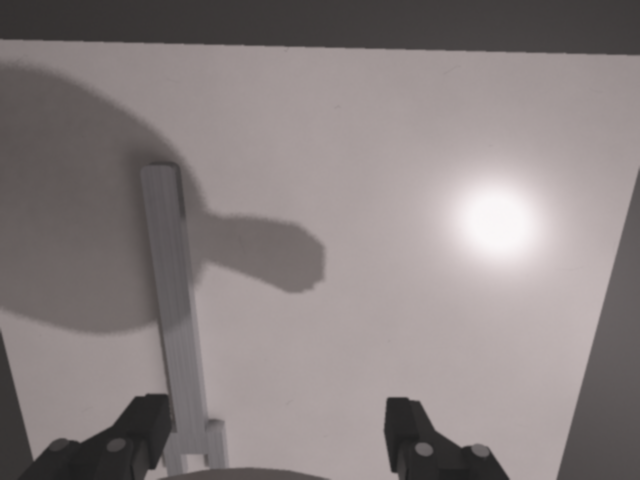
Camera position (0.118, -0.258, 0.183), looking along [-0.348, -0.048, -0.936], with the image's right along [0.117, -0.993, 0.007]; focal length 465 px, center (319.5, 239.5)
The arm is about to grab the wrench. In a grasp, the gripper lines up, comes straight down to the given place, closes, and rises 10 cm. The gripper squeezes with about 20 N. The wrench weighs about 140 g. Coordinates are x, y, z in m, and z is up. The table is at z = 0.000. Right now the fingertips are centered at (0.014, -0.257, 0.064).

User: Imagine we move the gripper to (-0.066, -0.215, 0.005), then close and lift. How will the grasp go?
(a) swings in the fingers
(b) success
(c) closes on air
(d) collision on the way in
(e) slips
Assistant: b

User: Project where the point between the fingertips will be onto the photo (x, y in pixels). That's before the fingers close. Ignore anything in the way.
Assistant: (186, 451)
